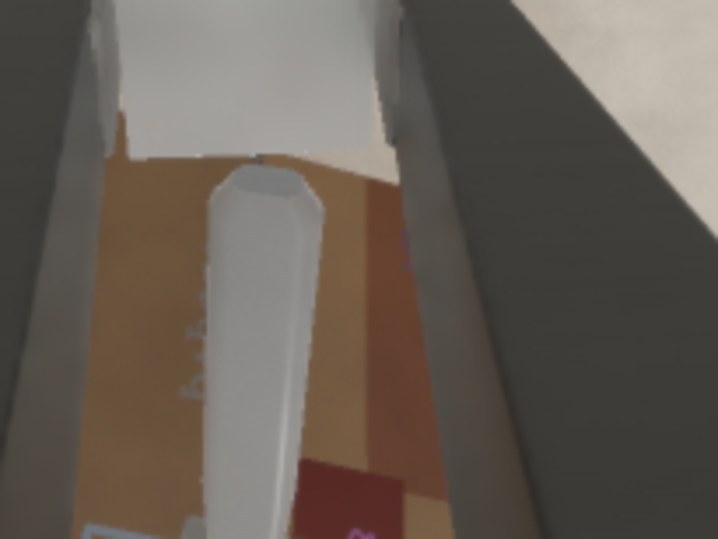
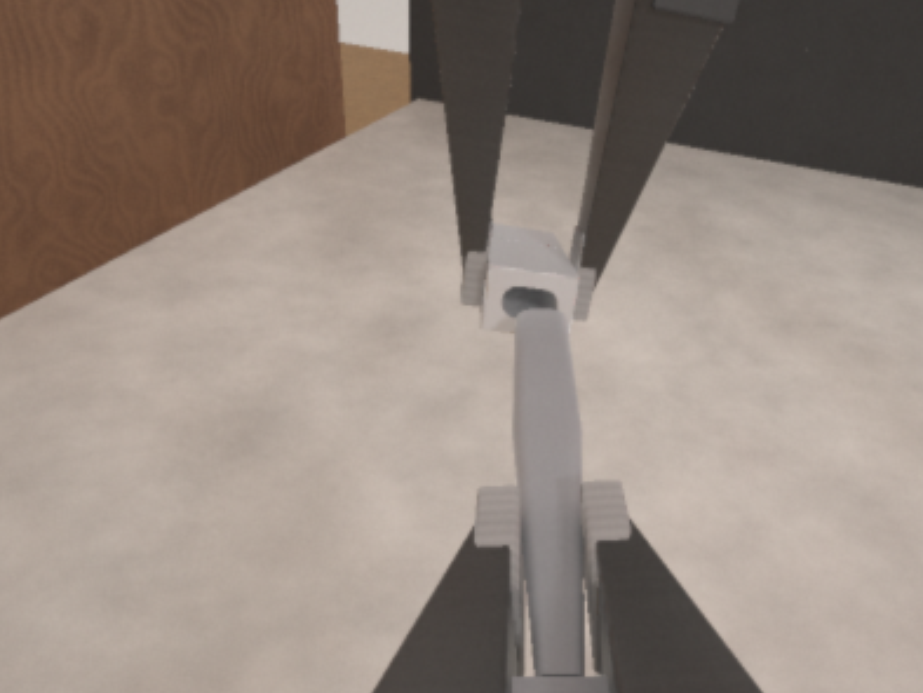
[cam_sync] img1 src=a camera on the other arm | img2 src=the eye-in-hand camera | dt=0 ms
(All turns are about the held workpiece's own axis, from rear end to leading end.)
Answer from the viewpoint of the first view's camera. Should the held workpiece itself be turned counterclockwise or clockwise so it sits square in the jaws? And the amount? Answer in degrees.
Clockwise, 4 degrees
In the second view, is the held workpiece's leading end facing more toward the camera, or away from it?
Away
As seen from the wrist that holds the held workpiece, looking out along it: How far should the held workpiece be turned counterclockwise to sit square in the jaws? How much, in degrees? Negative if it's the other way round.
+4
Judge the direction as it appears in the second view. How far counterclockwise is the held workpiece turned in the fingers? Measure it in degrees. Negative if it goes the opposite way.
-4
